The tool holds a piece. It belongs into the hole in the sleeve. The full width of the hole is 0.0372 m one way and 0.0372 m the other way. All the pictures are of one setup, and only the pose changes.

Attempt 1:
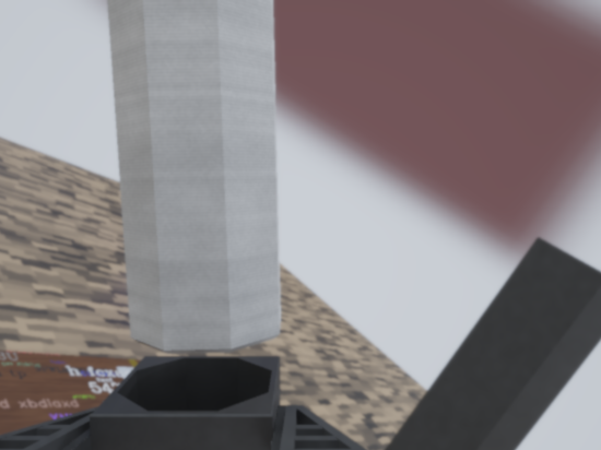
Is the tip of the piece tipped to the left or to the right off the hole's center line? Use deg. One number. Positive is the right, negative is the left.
1
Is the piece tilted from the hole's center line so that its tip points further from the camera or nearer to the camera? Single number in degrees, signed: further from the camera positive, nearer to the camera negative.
0
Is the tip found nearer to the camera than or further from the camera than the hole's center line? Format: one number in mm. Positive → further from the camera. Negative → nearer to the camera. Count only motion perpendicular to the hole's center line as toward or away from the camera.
-5.0
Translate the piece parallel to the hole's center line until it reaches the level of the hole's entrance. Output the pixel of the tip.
[211, 387]

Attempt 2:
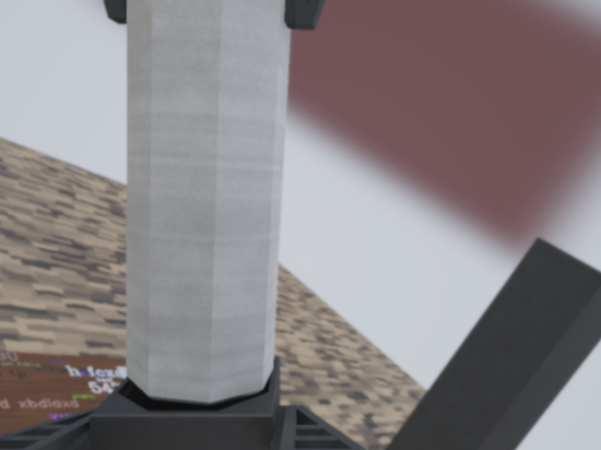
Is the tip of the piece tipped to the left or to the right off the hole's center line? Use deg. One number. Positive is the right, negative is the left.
-3
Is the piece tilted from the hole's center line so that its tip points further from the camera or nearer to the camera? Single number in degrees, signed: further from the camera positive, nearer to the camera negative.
2
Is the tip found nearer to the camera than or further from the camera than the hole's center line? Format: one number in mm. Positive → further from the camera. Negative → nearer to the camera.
0.2
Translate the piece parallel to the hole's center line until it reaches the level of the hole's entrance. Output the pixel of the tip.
[202, 380]

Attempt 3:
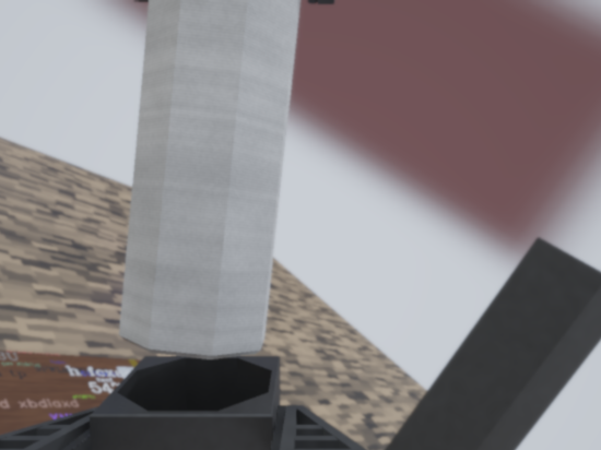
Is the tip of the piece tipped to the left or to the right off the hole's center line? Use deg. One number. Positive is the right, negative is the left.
-7
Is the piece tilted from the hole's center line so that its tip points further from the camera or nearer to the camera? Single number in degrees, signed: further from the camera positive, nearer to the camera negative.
-3
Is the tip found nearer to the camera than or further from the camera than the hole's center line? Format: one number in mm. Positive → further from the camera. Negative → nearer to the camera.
0.9
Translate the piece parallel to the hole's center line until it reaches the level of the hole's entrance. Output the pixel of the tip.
[196, 379]

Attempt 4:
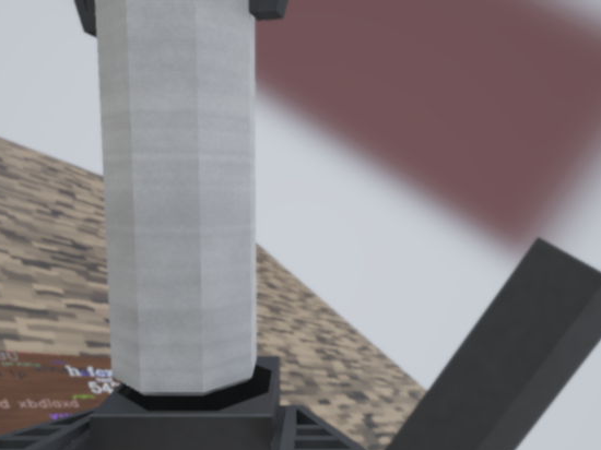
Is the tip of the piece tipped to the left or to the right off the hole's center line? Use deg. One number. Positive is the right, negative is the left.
0
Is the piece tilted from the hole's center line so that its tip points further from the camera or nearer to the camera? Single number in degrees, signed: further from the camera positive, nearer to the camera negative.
0
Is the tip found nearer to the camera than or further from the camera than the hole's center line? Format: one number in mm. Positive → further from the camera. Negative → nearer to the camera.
2.5
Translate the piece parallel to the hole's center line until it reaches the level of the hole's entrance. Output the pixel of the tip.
[188, 378]
